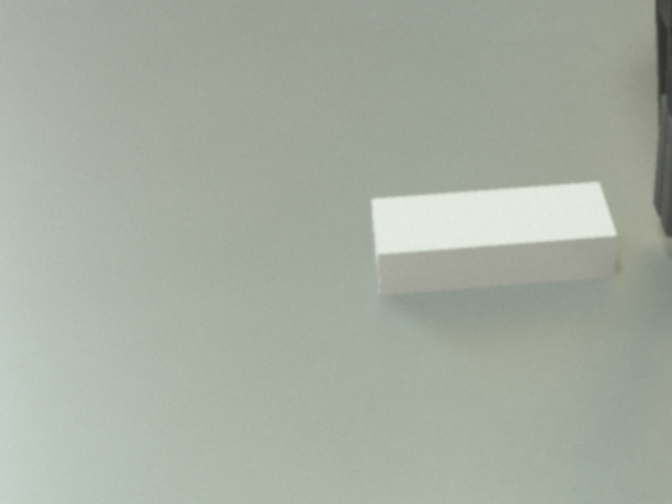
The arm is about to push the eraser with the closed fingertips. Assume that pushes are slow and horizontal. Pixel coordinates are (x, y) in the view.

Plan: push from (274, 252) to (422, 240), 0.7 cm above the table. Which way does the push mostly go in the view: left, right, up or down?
right

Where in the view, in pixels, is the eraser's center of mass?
(491, 237)

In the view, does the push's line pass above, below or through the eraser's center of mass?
Through it

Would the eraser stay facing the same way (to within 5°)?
Yes
